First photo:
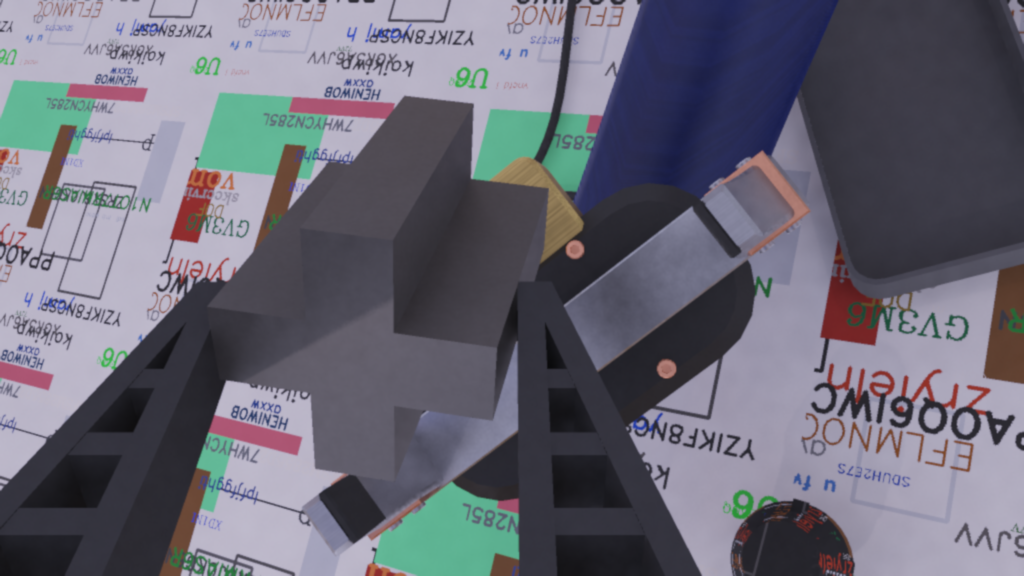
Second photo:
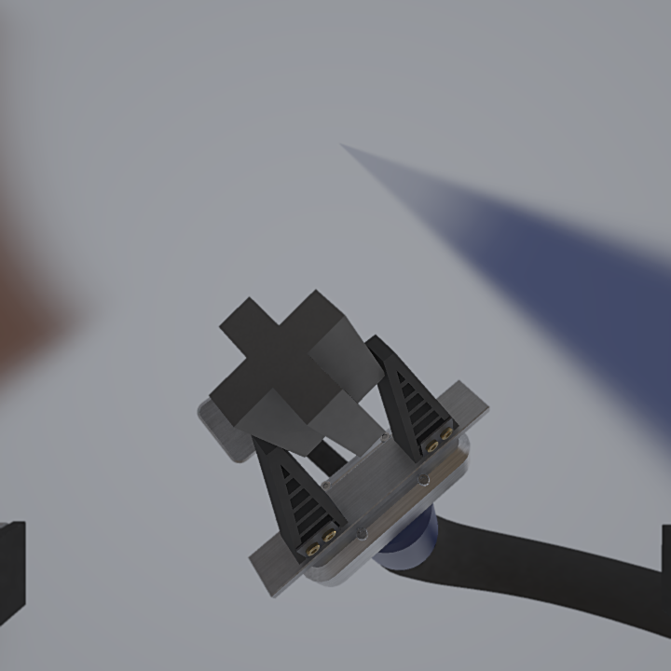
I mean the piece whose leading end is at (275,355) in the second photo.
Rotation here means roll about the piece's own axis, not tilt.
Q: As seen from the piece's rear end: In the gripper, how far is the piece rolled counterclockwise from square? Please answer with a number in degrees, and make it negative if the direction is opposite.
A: -3.3
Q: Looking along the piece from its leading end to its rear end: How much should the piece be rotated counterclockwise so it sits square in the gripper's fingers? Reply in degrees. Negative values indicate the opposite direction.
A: -3.3
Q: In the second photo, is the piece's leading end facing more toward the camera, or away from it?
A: Toward
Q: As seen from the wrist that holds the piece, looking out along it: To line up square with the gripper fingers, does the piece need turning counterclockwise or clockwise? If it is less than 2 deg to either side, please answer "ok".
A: Counterclockwise
